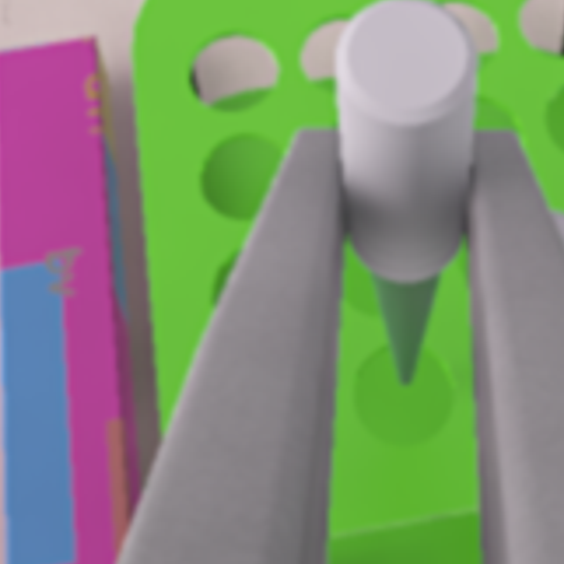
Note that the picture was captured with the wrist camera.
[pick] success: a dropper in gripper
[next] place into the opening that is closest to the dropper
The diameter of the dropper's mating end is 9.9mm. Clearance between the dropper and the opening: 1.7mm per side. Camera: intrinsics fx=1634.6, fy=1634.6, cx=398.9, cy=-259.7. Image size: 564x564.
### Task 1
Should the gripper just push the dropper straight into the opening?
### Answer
Yes. It's lined up and straight, so guide it straight in.

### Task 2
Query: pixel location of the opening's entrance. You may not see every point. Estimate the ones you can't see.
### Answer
[403, 393]

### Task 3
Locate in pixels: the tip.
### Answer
[405, 377]

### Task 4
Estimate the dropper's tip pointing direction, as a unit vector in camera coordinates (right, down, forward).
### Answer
[0.00, 0.64, 0.77]

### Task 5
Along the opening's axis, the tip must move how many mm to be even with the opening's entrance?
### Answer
5.4 mm

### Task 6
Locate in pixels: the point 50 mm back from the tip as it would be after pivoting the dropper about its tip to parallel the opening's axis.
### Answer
[406, 219]
